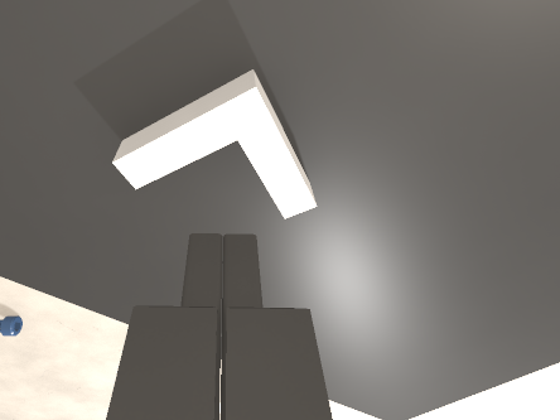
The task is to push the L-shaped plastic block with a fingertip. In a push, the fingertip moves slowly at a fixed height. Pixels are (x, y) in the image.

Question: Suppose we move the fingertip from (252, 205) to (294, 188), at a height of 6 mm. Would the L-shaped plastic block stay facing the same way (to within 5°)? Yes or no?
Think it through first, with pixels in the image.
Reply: In the image, it goes mostly right.
The center of mass is at (228, 145).
The push's line passes below the center of mass.
Pushing right, below the center of mass, turns it counterclockwise.
Answer: No
